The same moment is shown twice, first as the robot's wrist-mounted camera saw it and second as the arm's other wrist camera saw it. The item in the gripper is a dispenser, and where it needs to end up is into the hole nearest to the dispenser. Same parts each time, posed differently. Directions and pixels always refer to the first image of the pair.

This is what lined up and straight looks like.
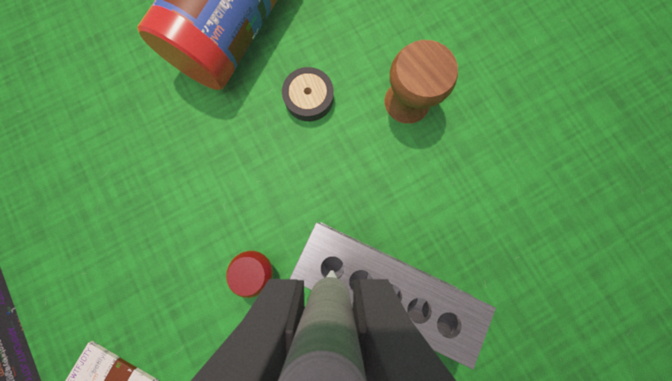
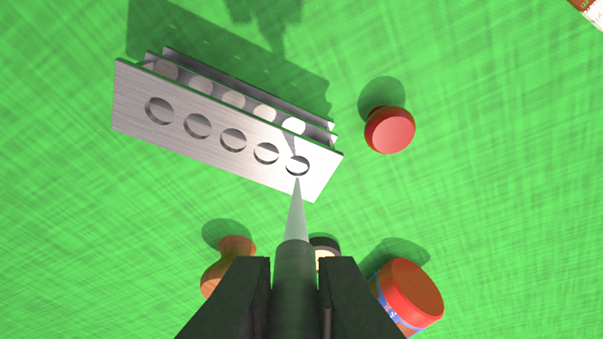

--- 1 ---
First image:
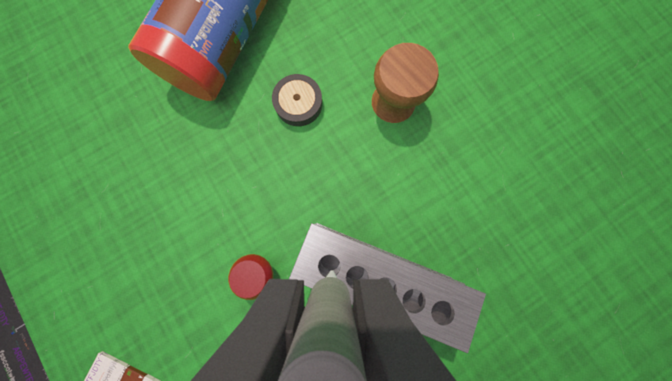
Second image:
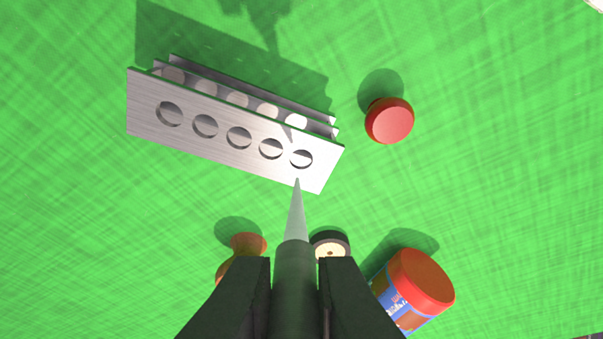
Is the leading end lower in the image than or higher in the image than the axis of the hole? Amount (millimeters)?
Lower, 0.1 mm
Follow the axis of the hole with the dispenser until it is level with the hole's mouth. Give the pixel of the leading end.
(332, 266)

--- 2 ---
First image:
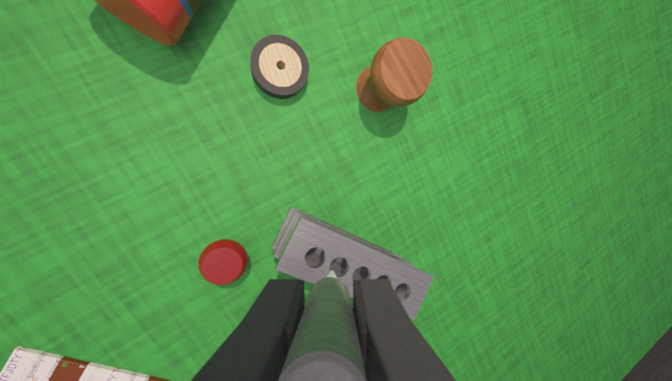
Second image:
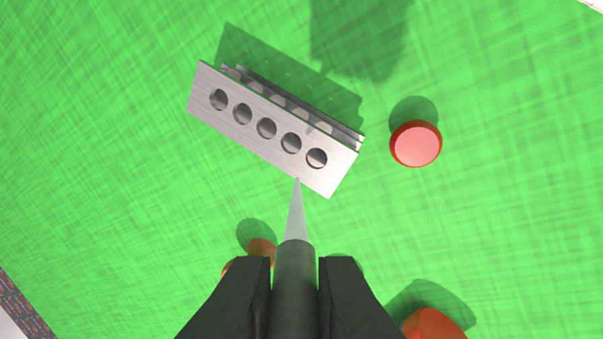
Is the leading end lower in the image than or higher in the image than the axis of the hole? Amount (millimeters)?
Higher, 2.1 mm
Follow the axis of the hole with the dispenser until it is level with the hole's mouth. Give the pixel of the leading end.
(319, 254)

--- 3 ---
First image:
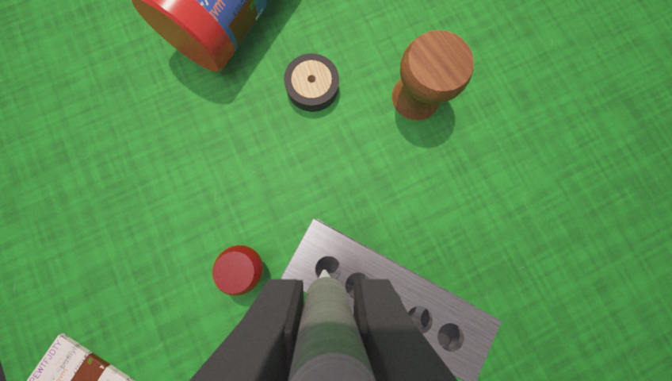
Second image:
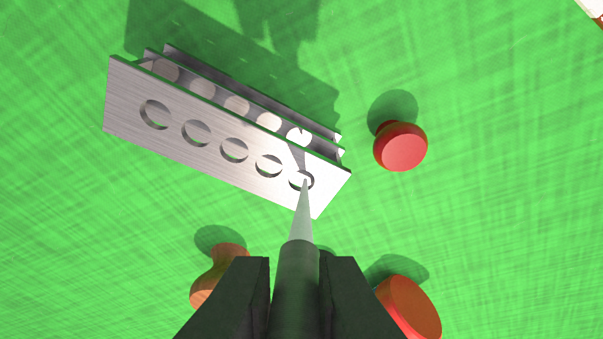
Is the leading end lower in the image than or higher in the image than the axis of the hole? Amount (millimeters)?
Lower, 1.2 mm
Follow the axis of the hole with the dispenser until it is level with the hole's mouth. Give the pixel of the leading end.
(324, 271)
